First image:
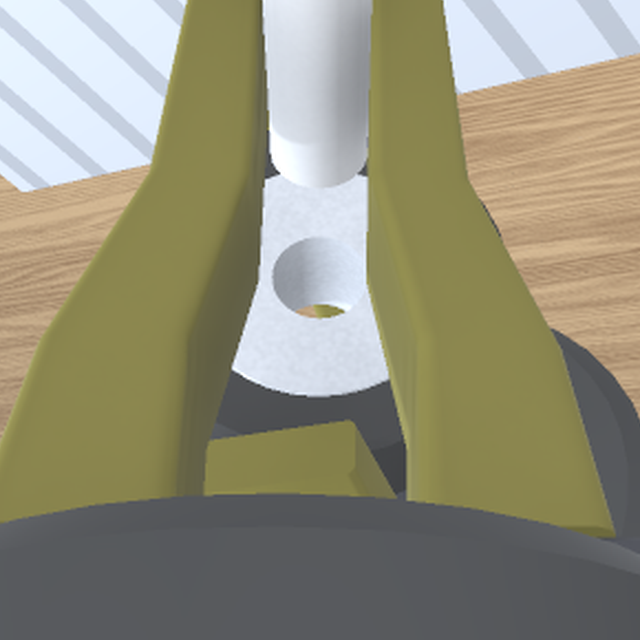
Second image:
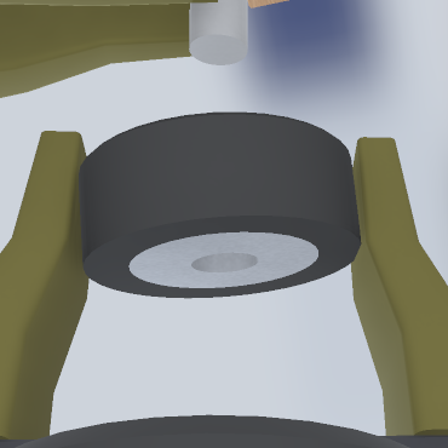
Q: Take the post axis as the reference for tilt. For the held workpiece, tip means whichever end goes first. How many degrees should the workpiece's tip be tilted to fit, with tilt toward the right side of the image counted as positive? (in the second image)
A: 5°

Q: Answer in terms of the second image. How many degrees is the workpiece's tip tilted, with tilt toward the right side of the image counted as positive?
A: -5°
